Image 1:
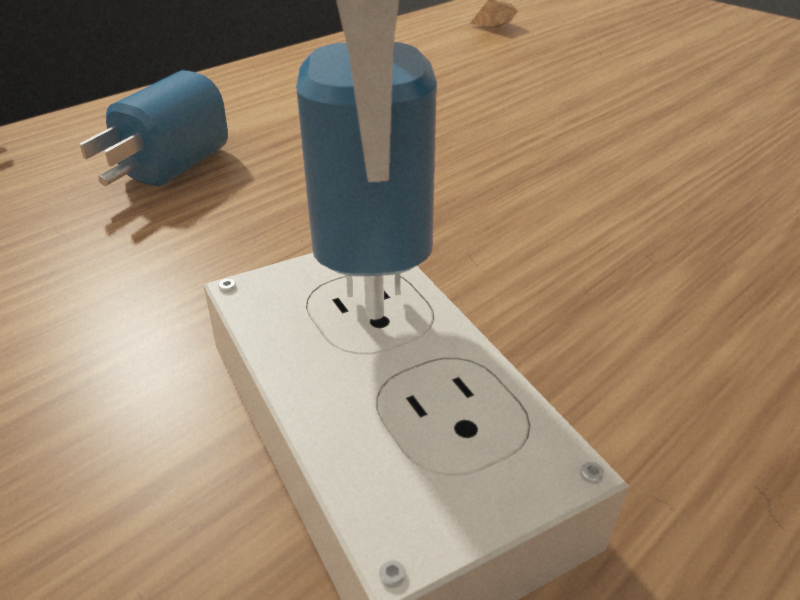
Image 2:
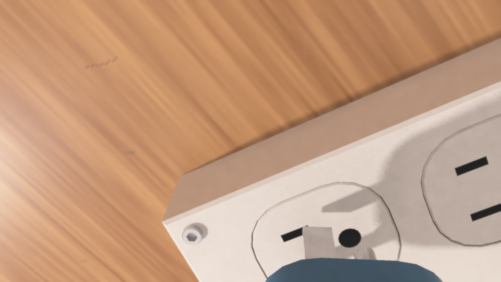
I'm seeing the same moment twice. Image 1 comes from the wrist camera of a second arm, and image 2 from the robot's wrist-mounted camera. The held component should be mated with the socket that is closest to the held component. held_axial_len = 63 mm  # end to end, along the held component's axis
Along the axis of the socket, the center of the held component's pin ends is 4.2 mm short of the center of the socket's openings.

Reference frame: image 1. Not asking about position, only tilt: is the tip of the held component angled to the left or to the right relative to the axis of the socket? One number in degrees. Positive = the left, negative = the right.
-1
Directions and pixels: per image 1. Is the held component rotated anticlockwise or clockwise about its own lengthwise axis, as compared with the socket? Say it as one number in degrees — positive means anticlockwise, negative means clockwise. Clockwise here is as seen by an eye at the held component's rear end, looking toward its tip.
-25
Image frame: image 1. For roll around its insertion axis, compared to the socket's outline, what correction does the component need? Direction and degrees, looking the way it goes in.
Counterclockwise 25°
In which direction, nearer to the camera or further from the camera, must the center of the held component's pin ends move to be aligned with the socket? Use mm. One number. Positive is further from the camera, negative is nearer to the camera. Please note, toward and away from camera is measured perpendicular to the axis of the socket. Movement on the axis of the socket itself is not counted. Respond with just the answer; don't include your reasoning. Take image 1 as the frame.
1.9
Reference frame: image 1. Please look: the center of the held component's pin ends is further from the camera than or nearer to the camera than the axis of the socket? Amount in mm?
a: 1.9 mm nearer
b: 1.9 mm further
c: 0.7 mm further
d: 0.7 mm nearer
a
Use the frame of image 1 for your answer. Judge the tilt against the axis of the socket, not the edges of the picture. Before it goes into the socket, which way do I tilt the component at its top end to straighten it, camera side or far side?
Camera side
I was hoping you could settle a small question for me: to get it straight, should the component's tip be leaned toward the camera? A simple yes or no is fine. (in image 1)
No
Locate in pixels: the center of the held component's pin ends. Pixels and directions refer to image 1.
(374, 301)
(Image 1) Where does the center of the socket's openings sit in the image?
(369, 309)
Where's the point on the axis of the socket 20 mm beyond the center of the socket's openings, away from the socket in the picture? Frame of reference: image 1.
(368, 247)
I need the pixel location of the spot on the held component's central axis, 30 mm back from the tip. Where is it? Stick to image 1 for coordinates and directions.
(370, 200)
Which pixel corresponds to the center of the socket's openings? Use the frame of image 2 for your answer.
(326, 246)
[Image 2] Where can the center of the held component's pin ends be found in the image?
(337, 253)
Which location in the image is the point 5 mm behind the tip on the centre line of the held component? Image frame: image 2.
(340, 267)
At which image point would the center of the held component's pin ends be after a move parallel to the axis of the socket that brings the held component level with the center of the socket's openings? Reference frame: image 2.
(335, 242)
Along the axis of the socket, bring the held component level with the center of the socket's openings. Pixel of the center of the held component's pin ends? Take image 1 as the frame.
(374, 313)
